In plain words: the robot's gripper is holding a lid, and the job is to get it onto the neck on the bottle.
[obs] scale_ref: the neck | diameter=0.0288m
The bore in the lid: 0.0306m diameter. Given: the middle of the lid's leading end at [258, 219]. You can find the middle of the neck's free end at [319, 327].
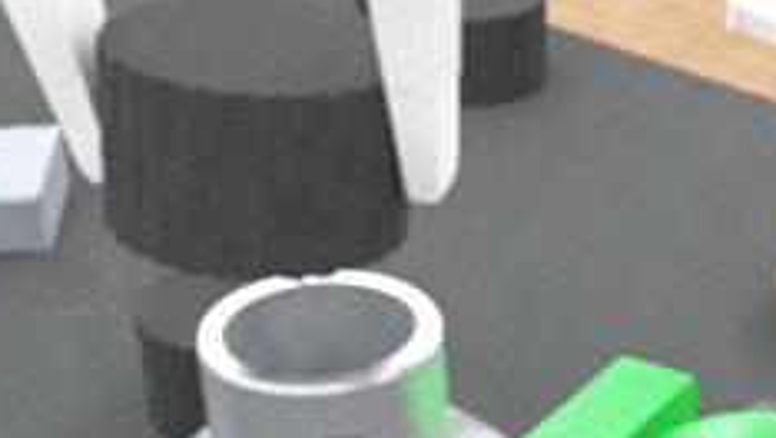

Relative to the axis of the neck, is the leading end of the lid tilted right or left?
left
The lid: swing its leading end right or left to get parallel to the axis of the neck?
right
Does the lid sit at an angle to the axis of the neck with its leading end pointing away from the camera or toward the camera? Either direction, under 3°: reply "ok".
ok
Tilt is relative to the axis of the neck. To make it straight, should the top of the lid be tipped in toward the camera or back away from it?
It should be tipped 2.3 degrees in toward the camera.
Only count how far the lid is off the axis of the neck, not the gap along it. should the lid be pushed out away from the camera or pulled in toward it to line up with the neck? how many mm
pulled in toward the camera, 2.6 mm
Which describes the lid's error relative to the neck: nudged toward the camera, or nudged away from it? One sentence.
It's nudged away from the camera.
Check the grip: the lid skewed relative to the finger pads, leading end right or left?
left
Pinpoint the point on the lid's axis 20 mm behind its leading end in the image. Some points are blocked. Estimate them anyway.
[259, 46]
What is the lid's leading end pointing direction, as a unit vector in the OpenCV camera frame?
[-0.10, 0.83, 0.54]
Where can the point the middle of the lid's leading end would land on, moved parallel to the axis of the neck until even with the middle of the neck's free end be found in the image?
[270, 321]
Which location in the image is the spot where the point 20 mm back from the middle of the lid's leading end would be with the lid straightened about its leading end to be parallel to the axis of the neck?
[237, 49]
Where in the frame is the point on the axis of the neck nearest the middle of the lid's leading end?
[309, 224]
